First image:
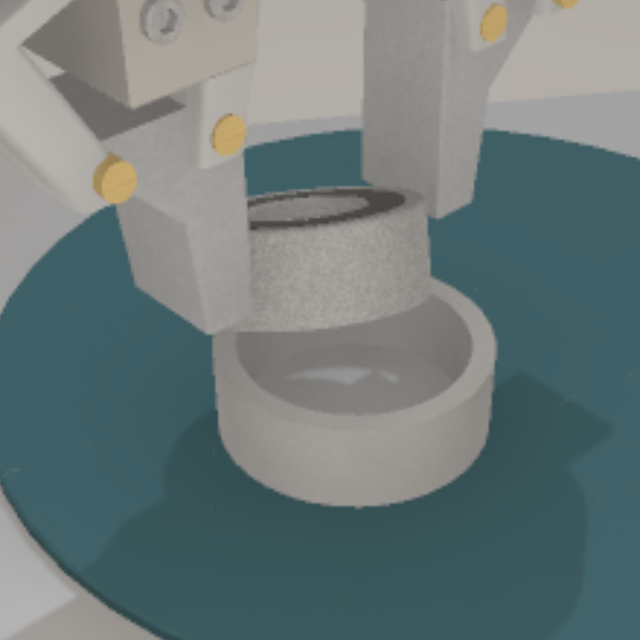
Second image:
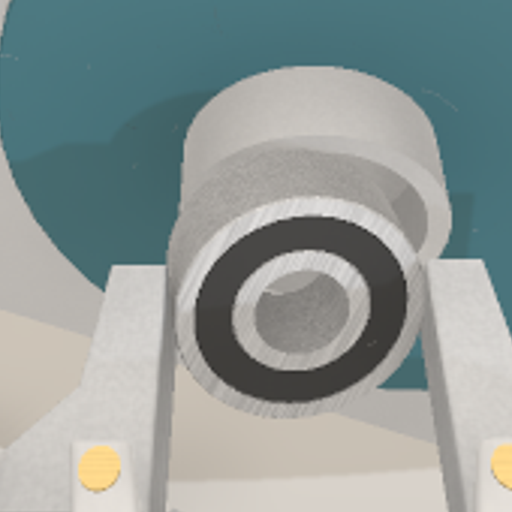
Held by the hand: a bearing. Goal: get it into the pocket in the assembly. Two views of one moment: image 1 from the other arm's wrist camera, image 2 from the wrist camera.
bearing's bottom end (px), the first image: [312, 300]
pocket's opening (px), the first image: [354, 341]
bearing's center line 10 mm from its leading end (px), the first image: [304, 227]
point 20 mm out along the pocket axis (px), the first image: [355, 215]
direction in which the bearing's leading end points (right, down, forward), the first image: [0.09, 0.90, 0.43]
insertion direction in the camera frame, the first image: [-0.02, 0.69, 0.73]
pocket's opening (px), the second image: [313, 228]
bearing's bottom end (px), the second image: [284, 254]
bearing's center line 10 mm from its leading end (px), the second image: [298, 300]
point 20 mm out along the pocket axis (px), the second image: [322, 355]
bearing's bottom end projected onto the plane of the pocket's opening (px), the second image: [282, 213]
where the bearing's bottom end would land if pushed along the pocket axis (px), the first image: [313, 342]
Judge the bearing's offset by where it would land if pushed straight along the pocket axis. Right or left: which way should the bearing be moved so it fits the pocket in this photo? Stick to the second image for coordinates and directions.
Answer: right
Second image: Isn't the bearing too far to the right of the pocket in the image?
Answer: No
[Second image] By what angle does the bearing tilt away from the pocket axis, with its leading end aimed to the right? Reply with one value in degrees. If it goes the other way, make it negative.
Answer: -10
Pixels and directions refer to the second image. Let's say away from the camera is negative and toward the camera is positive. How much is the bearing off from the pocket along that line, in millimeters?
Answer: +3.6 mm
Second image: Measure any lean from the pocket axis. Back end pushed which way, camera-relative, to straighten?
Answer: Away from the camera.
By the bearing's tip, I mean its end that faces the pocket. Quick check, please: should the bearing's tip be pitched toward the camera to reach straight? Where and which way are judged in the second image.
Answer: Yes
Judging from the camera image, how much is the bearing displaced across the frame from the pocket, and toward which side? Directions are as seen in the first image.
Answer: 5.8 mm toward the left
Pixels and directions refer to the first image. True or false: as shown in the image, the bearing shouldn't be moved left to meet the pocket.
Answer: True
